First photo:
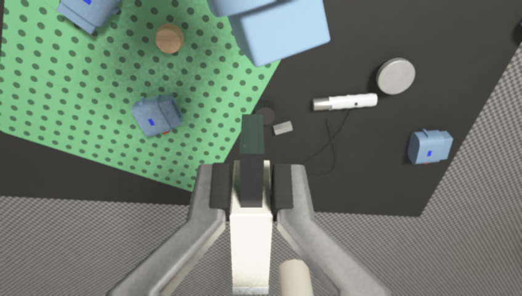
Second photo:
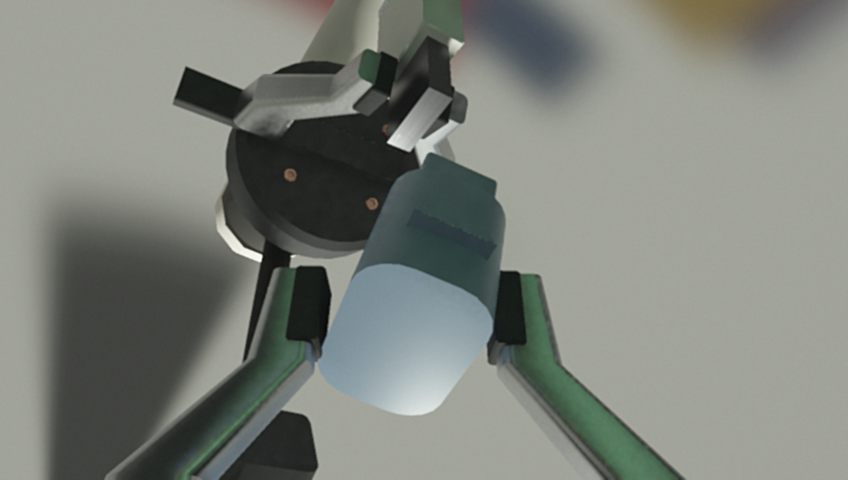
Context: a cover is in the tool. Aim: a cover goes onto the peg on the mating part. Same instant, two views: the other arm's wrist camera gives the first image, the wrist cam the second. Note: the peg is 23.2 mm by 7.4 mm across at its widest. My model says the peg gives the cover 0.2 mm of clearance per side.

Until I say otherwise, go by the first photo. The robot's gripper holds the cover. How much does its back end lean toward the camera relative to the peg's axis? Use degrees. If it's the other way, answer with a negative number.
-6.9

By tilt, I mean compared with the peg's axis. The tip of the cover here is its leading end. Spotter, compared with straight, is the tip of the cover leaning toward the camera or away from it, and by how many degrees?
Toward the camera, 6.9°

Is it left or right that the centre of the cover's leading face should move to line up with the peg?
Left

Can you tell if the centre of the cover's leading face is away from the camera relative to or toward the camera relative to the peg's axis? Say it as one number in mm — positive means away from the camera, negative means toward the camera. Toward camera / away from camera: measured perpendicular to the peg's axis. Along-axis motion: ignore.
-1.9

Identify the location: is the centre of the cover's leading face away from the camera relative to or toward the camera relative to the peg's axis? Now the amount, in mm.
Toward, 1.9 mm

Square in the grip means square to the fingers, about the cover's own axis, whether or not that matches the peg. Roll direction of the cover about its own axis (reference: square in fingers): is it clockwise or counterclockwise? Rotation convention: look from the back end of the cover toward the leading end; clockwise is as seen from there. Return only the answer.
Clockwise

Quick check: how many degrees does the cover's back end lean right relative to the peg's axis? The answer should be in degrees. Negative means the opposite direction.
-18.8

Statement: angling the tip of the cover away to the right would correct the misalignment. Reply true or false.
false

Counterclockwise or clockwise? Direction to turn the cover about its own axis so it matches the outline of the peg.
Clockwise

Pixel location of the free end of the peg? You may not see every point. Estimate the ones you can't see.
[252, 132]

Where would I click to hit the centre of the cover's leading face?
[276, 43]

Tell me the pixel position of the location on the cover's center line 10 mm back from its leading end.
[266, 5]

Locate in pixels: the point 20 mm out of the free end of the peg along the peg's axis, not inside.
[252, 74]

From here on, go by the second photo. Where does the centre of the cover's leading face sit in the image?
[437, 217]

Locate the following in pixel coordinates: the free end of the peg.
[418, 121]

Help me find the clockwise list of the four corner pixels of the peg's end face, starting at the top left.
[429, 87], [452, 98], [409, 151], [387, 142]

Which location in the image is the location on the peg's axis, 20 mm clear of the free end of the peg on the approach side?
[419, 174]

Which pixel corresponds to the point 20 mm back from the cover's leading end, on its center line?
[422, 268]

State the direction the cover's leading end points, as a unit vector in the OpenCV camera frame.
[0.18, -0.61, 0.77]

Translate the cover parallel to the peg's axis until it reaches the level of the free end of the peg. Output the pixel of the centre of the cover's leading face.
[434, 134]

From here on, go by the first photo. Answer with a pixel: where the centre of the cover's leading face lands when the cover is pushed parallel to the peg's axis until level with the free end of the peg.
[272, 136]
